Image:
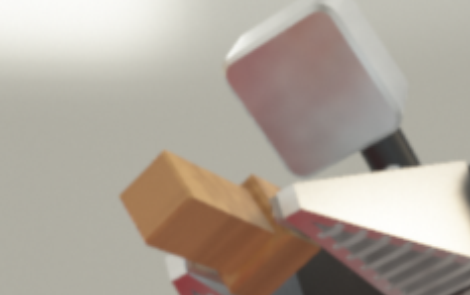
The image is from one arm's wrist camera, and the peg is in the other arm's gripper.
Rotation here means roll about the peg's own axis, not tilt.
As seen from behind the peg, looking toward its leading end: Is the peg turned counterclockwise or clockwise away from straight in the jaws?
Clockwise
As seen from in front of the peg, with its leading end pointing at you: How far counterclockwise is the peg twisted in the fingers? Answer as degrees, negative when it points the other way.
15
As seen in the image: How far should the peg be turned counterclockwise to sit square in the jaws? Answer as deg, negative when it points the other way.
-15
